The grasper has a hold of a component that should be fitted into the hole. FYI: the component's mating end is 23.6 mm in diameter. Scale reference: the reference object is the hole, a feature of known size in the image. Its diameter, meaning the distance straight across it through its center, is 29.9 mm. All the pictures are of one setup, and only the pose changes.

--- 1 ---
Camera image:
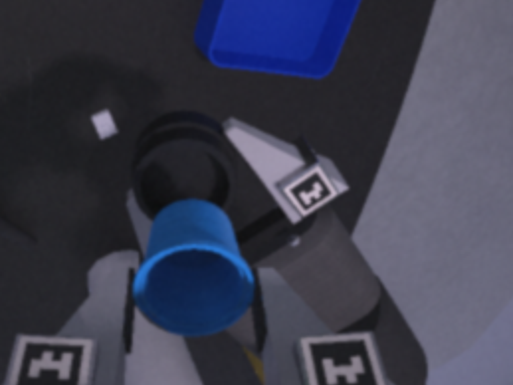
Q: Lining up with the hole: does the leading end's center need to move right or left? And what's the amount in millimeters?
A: left, 1.4 mm
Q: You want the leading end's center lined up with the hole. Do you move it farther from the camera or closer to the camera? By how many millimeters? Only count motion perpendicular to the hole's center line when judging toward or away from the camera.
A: closer, 0.4 mm
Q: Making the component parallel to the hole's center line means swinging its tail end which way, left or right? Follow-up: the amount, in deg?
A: 0°
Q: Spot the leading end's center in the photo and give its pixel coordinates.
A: [191, 235]
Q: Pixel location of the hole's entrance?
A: [185, 188]

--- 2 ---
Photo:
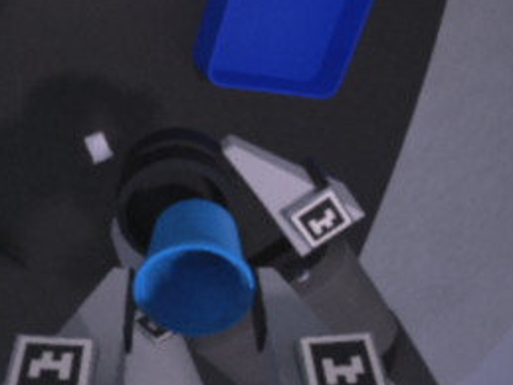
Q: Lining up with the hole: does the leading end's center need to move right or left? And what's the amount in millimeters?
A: left, 5.2 mm
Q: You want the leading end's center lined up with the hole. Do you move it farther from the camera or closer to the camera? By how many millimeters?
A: closer, 4.3 mm
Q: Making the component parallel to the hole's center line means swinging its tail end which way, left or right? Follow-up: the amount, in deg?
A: right, 3°
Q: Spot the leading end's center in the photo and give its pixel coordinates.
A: [195, 235]
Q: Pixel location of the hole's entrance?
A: [176, 216]

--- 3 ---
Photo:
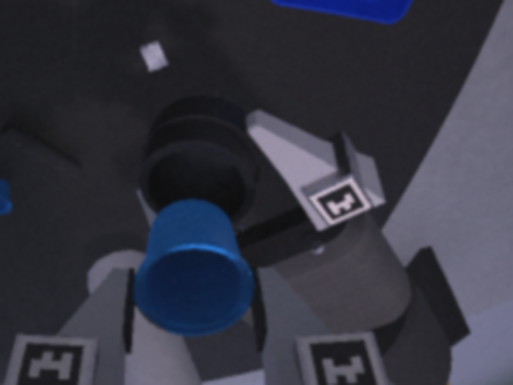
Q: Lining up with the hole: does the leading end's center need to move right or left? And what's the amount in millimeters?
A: left, 1.2 mm
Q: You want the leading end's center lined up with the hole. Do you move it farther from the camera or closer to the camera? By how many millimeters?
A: closer, 5.0 mm
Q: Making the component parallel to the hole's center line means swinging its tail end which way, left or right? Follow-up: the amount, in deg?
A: left, 7°
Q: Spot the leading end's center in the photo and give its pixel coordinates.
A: [191, 235]
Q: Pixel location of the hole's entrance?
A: [196, 190]

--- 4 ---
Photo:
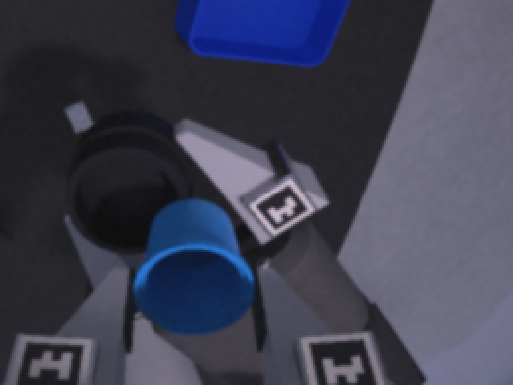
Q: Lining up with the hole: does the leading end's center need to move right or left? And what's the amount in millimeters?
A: left, 18.8 mm
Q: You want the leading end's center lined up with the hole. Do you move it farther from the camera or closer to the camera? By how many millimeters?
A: closer, 7.7 mm
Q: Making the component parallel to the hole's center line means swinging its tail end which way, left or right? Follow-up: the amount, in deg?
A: 0°
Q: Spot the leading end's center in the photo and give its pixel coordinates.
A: [191, 235]
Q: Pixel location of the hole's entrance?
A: [126, 205]

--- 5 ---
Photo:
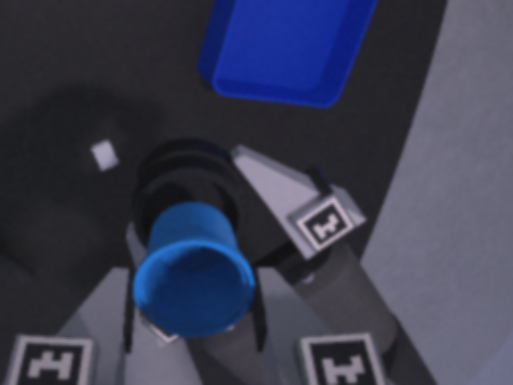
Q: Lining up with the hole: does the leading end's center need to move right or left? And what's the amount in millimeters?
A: left, 0.2 mm
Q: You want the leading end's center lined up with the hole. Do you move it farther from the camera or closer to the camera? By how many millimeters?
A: farther, 0.2 mm
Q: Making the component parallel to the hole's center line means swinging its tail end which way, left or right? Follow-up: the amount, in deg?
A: 0°
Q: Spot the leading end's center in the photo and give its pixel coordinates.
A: [191, 239]
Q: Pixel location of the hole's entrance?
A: [190, 221]

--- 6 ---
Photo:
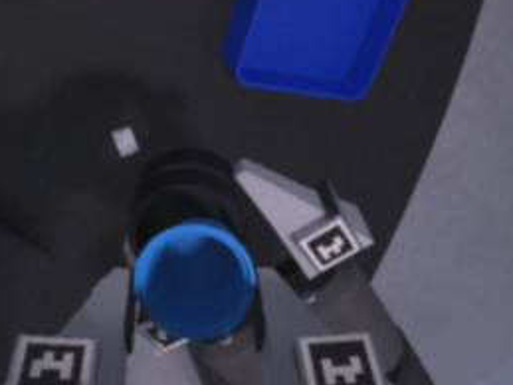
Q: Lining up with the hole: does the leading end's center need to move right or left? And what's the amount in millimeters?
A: left, 4.6 mm
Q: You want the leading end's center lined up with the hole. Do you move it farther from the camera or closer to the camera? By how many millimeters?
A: closer, 3.3 mm
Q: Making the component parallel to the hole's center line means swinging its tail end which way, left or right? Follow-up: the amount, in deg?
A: right, 3°
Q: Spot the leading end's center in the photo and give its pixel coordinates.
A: [200, 257]
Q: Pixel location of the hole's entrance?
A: [186, 238]

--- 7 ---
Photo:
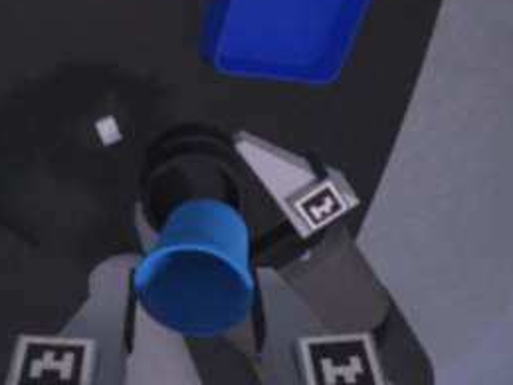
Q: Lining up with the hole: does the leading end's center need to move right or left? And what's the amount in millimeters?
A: left, 2.8 mm
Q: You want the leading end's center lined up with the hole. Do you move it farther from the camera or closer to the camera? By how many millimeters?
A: farther, 2.5 mm
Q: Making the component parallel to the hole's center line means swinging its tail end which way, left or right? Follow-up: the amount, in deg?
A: right, 10°
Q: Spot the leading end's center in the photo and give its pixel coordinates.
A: [206, 235]
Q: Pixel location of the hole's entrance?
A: [194, 203]

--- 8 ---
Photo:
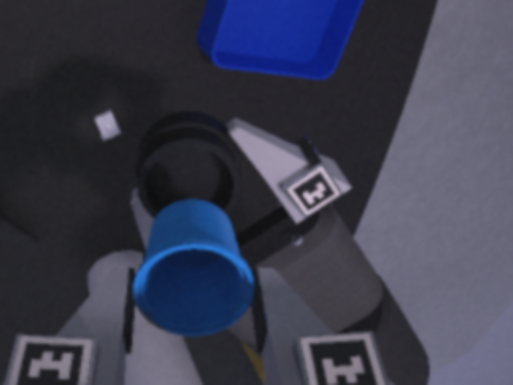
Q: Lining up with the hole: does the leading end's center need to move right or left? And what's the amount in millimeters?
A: 0.0 mm
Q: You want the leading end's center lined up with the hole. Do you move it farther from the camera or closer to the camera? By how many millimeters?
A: 0.0 mm
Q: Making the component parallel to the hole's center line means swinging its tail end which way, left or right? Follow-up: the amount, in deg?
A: 0°
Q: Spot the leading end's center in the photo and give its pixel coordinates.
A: [191, 235]
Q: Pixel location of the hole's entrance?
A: [189, 187]
